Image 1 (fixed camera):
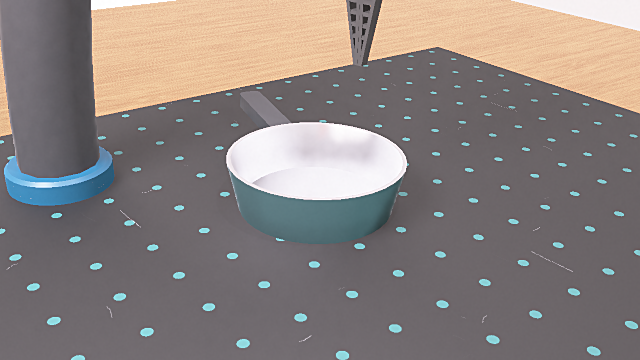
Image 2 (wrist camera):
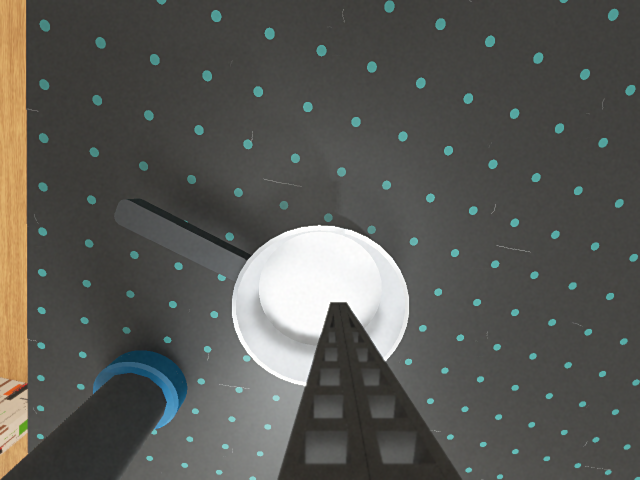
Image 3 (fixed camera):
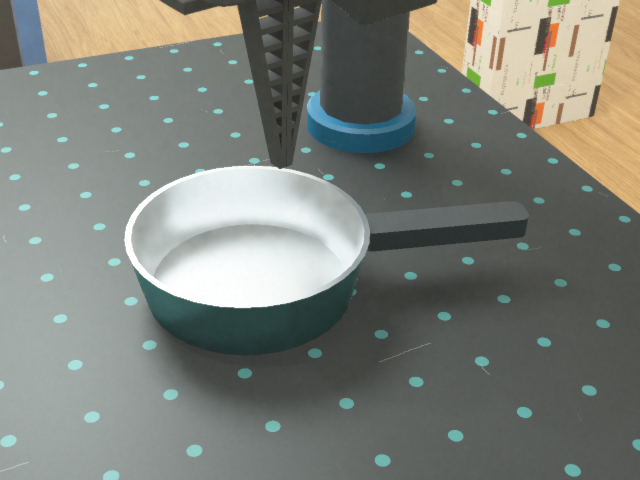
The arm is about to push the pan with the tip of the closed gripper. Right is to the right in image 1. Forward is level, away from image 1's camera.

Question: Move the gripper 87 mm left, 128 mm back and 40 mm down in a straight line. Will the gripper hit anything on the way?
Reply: No
